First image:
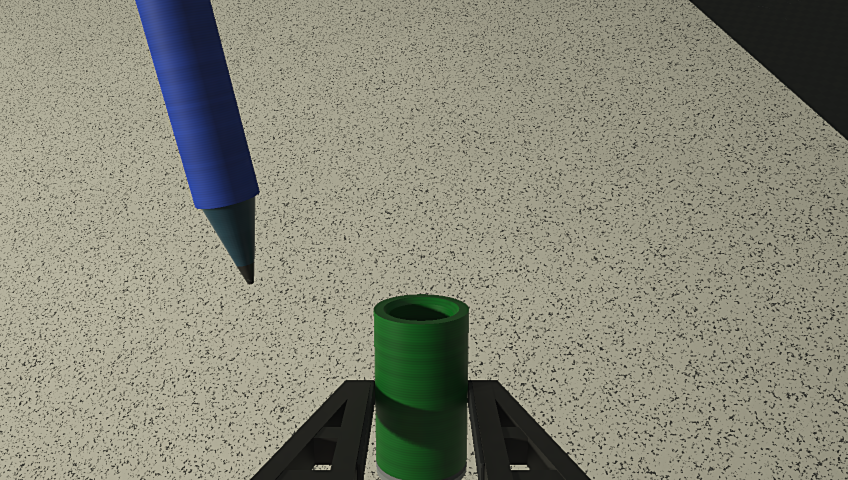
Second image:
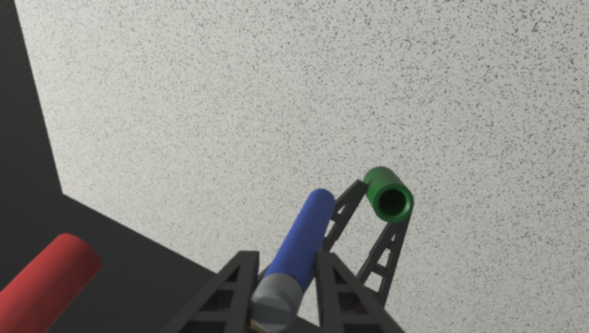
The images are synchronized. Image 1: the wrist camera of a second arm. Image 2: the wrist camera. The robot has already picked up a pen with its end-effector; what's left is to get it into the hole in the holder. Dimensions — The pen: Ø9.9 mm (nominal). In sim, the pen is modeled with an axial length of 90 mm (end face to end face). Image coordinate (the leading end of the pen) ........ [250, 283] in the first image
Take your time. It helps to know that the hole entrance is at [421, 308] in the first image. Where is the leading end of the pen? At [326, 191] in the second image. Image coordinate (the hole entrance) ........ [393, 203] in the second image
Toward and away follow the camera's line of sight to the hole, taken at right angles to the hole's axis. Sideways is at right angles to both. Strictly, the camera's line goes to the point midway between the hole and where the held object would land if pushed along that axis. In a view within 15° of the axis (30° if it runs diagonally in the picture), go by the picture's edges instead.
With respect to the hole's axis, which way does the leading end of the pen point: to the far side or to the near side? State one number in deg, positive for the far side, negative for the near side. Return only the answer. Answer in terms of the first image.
4
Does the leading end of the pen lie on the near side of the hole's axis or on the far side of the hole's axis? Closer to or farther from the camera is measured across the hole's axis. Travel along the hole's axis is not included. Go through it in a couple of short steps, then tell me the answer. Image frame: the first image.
The first image: leading end at [250, 283], hole at [421, 308]
The second image: leading end at [326, 191], hole at [393, 203]
Let g be the gap along the axis, d the offset away from the first image's camera, and s the offset to the right in the first image
s ≈ -27.8 mm
In the first image it looks 4.0 mm out along the axis: 0.95 g + 0.31 d + 0.04 s = 4.0
In the second image it looks -18.0 mm across the axis (right is positive): 0.83 d + 0.55 s = -18.0
Solving: g = 6.4 mm, d = -3.3 mm
Final answer: near side
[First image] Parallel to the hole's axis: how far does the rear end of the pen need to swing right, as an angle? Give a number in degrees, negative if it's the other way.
11
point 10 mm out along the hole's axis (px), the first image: [421, 251]
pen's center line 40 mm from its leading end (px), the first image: [180, 26]
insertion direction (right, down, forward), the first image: [0.00, 0.98, 0.22]
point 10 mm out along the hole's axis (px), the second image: [399, 211]
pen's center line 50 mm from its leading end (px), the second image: [304, 239]
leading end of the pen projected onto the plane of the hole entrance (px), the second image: [325, 186]
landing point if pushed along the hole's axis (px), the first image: [253, 321]
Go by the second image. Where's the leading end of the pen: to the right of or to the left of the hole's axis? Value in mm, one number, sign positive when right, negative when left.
-20.9
